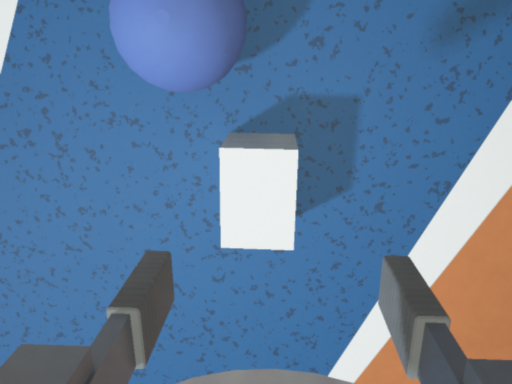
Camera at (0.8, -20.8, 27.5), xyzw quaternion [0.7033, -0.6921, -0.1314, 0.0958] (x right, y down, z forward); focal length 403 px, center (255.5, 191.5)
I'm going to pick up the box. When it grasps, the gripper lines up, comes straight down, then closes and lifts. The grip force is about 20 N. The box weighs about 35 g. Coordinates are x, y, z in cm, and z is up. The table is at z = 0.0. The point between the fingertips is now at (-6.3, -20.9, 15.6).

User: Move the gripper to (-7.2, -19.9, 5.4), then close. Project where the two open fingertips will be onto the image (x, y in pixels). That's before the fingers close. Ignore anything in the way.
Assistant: (200, 200) and (318, 202)

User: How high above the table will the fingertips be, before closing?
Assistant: 5.4 cm

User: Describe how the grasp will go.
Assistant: The fingers miss it, and close on air.

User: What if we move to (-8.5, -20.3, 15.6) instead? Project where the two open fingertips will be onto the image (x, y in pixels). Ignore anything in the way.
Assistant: (159, 330) and (354, 336)

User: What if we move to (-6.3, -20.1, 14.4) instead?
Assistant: (158, 258) and (347, 262)

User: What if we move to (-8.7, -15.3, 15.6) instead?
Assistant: (23, 329) and (211, 335)
